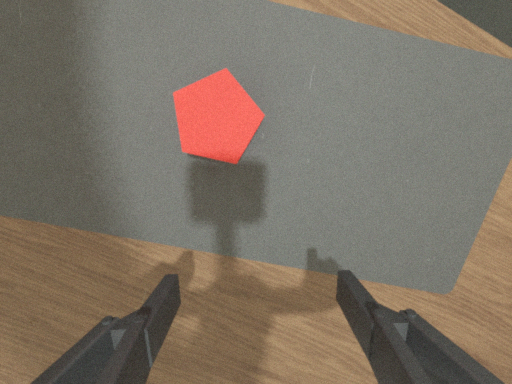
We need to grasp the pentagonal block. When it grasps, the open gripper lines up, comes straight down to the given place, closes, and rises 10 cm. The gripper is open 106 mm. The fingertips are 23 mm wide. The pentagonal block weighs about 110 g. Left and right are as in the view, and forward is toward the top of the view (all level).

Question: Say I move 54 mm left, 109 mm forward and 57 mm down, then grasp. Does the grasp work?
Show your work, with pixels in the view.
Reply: Open fingertips: (124, 125) and (256, 122)
Their height above the table: 33 mm
Way in: a finger hits the pentagonal block at (256, 107).
Answer: No

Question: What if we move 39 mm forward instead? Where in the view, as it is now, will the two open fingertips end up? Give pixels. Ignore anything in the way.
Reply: (175, 235) and (341, 231)

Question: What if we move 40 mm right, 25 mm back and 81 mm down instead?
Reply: (244, 260) and (346, 257)

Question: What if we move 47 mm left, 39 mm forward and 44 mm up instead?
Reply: (37, 275) and (274, 269)

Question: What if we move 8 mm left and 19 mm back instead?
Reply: (170, 313) and (323, 309)

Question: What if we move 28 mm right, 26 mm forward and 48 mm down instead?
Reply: (227, 226) and (351, 223)

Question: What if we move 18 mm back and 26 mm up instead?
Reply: (167, 345) and (350, 340)

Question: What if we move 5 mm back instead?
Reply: (180, 295) and (336, 291)

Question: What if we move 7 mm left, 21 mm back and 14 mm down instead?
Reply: (178, 302) and (318, 299)
